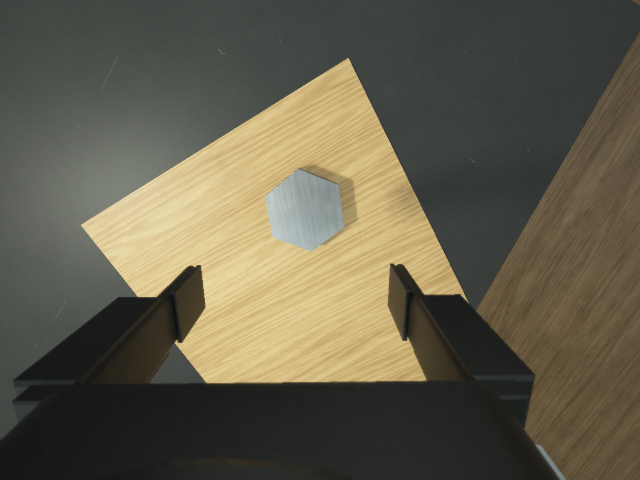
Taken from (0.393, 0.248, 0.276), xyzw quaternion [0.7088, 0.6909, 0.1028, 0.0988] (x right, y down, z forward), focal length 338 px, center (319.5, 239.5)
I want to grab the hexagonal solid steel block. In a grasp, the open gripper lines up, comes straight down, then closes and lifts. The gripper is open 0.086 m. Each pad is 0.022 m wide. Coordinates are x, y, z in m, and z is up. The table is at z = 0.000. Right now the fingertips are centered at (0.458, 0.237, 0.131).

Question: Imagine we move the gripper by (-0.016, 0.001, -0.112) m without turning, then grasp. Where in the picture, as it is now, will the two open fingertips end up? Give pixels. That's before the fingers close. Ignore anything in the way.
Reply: (249, 207) and (360, 206)

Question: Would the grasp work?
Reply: No

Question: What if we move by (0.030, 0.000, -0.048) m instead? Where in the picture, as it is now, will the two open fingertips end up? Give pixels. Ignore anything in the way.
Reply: (234, 298) and (371, 297)
